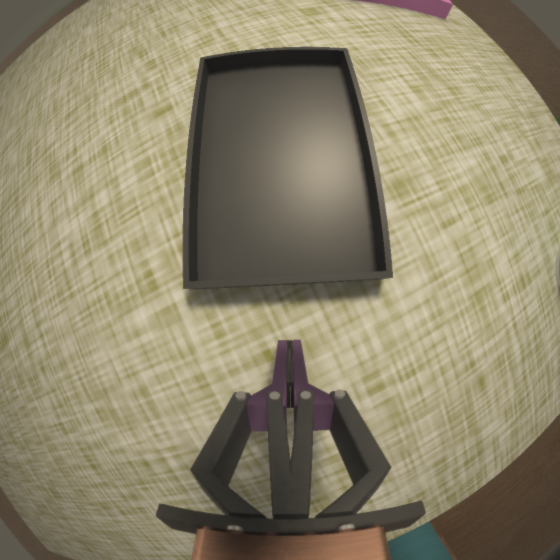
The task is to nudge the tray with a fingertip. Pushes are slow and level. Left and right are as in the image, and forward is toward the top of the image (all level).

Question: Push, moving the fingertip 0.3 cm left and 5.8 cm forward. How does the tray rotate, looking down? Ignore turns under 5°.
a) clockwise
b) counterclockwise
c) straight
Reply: c

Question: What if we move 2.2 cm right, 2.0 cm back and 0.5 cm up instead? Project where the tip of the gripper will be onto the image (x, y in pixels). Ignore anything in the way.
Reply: [326, 386]

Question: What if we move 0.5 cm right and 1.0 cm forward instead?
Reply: [298, 337]
